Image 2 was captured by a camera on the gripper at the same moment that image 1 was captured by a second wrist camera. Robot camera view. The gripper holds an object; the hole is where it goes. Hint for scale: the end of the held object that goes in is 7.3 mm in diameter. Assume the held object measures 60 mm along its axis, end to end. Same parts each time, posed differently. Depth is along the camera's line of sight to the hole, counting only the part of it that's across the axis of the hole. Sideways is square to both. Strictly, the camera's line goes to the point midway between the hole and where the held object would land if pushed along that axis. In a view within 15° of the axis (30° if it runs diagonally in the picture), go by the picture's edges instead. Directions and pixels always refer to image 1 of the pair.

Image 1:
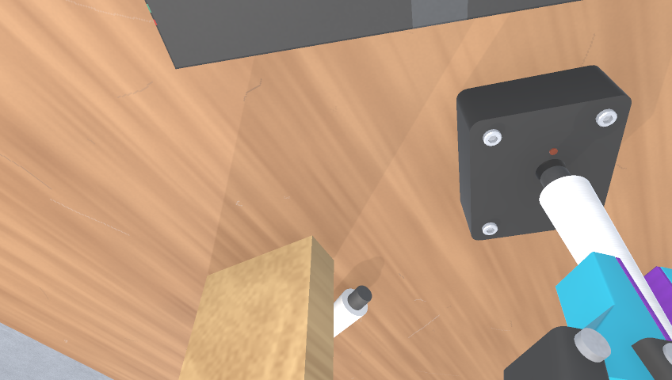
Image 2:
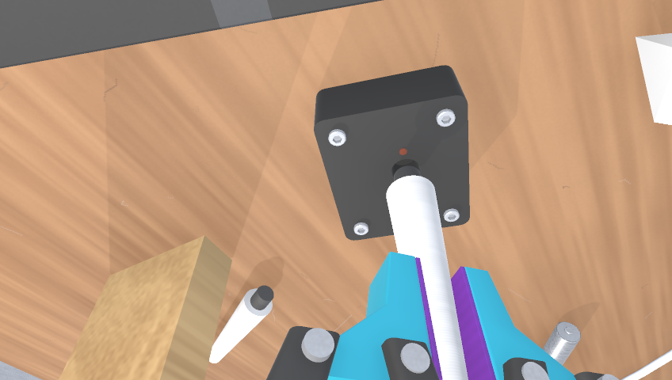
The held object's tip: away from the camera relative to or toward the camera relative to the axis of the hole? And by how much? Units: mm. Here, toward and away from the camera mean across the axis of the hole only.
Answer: 0 mm

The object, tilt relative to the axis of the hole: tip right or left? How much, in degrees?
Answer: 0 degrees
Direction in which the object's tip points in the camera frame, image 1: [0.00, -0.66, 0.75]
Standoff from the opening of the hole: 2 mm

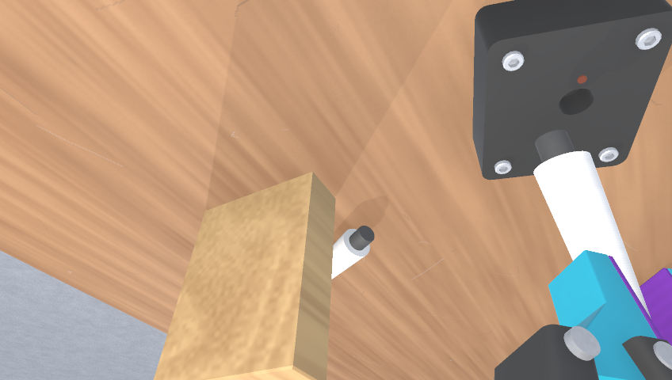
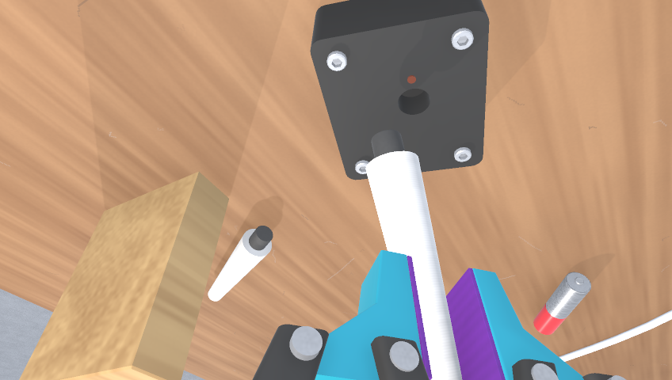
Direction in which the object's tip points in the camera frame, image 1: [-0.15, -0.91, 0.40]
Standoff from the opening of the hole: 8 mm
